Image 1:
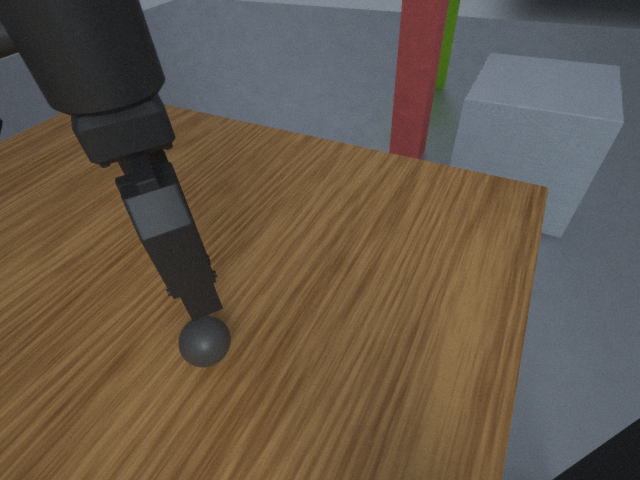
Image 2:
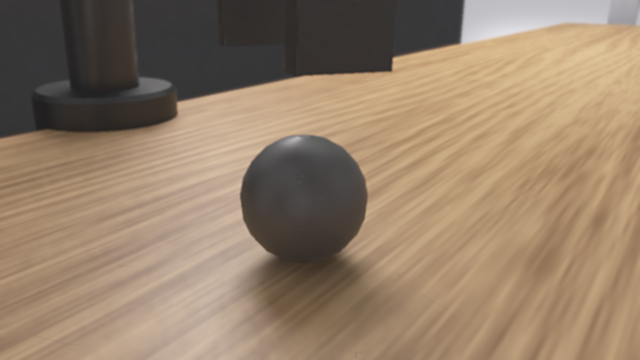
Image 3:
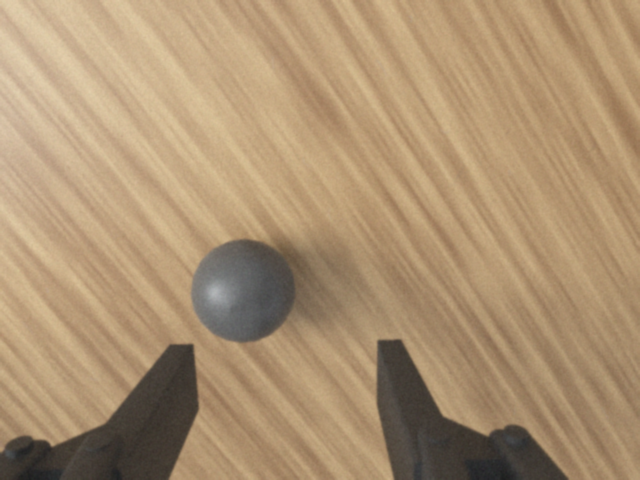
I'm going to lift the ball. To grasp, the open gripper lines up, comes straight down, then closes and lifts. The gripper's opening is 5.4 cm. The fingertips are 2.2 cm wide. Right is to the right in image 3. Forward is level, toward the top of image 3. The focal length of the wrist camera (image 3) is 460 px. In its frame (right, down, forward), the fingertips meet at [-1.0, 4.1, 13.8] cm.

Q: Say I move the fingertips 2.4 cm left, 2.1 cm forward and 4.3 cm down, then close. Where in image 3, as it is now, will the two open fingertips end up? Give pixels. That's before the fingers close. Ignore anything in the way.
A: [159, 269] and [301, 266]

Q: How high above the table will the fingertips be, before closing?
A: 2.4 cm

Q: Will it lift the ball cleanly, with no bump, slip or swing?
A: Yes.

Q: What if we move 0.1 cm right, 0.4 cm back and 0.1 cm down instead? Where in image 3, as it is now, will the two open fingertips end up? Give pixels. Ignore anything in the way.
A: [201, 387] and [379, 383]

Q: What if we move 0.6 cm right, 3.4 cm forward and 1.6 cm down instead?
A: [222, 254] and [392, 250]

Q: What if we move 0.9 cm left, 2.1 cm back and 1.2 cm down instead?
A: [181, 414] and [342, 411]

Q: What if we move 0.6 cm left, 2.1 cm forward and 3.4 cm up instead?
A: [124, 369] and [371, 363]

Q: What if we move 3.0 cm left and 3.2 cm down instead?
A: [136, 333] and [283, 329]

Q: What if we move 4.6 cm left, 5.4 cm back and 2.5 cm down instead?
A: [101, 474] and [243, 471]

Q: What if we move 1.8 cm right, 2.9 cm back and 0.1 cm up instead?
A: [258, 465] and [432, 461]
